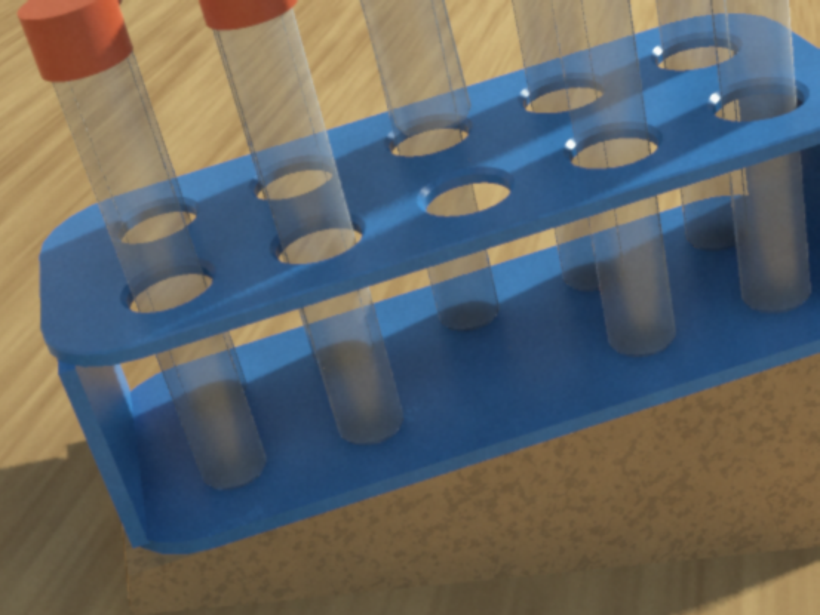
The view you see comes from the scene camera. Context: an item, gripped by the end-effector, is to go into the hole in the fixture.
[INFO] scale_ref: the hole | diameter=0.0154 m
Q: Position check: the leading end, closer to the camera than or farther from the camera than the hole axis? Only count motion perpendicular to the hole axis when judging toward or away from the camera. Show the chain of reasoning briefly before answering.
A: Leading end at (434, 119), hole at (465, 190)
Gap along the axis ≈ 17.8 mm
Pushed straight in, it lands at (455, 214)
Its miss has a component of 21.1 px closer to the camera
Scale that way ≈ 2.69 px/mm
Offset = 21.1 / 2.69 = 7.8 mm
Answer: closer
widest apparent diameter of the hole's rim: 89 px
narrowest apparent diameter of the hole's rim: 40 px
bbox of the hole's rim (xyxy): [422, 169, 509, 213]
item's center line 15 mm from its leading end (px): (411, 33)
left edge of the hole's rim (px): (422, 200)
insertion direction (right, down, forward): [0.24, 0.81, 0.53]
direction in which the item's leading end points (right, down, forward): [0.27, 0.80, 0.53]
